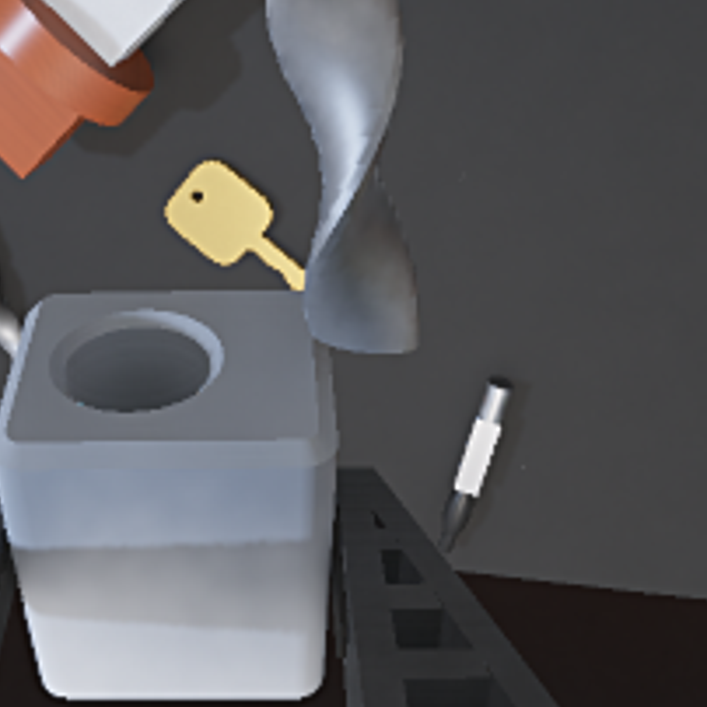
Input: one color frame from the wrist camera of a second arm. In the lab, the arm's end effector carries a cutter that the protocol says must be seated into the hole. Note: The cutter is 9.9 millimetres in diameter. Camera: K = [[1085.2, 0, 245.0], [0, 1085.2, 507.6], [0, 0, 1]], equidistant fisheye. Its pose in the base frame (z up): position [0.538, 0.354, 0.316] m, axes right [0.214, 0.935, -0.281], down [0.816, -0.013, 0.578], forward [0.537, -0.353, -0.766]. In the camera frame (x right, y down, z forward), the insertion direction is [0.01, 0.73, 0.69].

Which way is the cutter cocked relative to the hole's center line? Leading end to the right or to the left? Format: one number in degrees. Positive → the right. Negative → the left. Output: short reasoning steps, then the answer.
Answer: Leading end at (363, 337)
20 mm back along its center line: (344, 119)
If it were straight, that would be at (376, 121)
The difference has a component of 30.8 px to the left
At about 13.14 px/mm, that's 30.8 / 13.14 = 2.3 mm
Its tail end leans asin(2.3 / 20) = 7° that way, so its leading end points to the right
Answer: 7
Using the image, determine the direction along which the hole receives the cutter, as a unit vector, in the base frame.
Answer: [0.96, -0.24, -0.11]
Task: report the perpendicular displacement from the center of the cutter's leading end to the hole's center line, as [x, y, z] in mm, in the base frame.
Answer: [-4.0, -18.5, 5.3]
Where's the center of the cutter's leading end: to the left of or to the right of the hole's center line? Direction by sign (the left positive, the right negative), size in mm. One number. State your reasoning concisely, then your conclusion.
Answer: Leading end at (363, 337), hole at (135, 358)
Gap along the axis ≈ 2.1 mm
Pushed straight in, it lands at (362, 357)
Its miss has a component of 227.9 px to the right
Scale that way ≈ 11.57 px/mm
Offset = 227.9 / 11.57 = 19.7 mm
Answer: -19.7
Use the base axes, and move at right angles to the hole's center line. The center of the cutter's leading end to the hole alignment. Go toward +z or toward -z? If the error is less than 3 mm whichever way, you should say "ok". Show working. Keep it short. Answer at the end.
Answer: Move to the right ≈ -19.7 mm, along [0.20, 0.94, -0.28]
Move away from the viewer ≈ 0.3 mm, along [-0.17, -0.25, -0.95]
z: -19.7 × -0.28 + 0.3 × -0.95 = 5.2 mm
Answer: +z
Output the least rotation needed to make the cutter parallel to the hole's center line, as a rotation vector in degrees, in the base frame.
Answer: [-1, 1, -7]
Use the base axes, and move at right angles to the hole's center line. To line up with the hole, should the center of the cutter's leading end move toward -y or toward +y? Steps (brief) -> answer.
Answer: Move to the right ≈ -19.7 mm, along [0.20, 0.94, -0.28]
Move away from the viewer ≈ 0.3 mm, along [-0.17, -0.25, -0.95]
y: -19.7 × 0.94 + 0.3 × -0.25 = -18.6 mm
Answer: -y
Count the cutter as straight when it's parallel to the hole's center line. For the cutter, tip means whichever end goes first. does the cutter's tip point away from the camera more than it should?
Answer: no
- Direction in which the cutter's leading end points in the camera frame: [0.13, 0.75, 0.65]
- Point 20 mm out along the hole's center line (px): (117, 148)
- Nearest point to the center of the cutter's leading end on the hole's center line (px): (133, 338)
